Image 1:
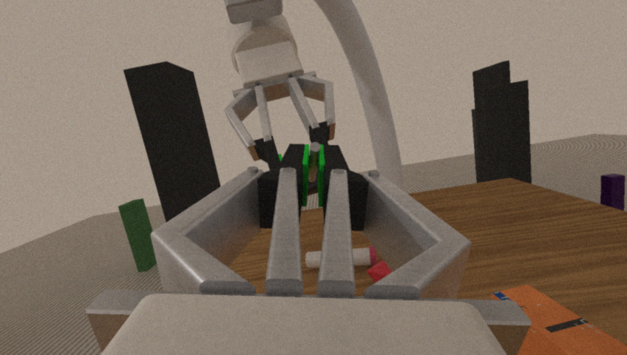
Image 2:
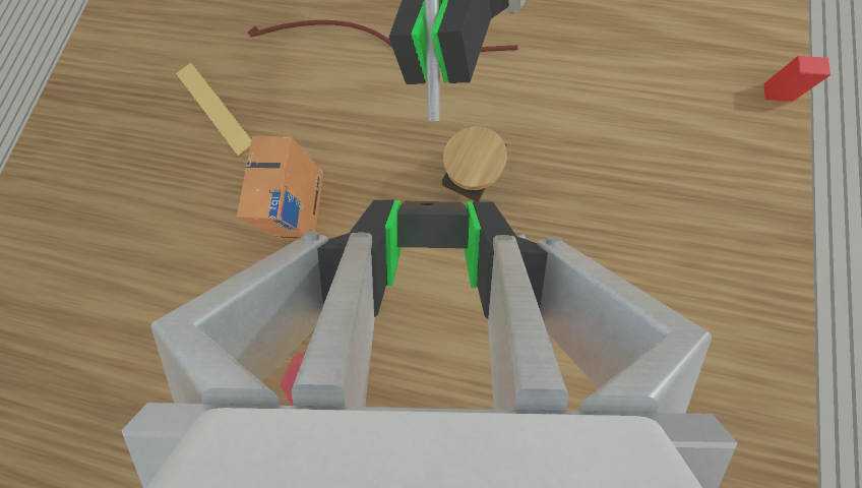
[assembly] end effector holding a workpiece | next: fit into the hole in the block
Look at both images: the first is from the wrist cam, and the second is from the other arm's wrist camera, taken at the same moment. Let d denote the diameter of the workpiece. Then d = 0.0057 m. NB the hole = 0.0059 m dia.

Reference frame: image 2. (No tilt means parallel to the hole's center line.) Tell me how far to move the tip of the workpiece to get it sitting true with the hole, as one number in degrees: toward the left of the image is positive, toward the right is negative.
2.3°
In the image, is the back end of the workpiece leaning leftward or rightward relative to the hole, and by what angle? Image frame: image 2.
Leftward, 2.3°
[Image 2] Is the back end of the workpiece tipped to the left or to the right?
left
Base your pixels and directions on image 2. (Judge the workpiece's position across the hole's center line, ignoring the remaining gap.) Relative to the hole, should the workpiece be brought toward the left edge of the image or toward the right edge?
It should be brought toward the left edge.
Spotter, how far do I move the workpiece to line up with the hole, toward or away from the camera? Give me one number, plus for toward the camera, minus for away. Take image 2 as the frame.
+10.2 mm
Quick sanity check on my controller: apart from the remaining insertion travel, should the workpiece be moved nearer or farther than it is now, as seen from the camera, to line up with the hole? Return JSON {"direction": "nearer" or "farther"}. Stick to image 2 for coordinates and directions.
{"direction": "nearer"}
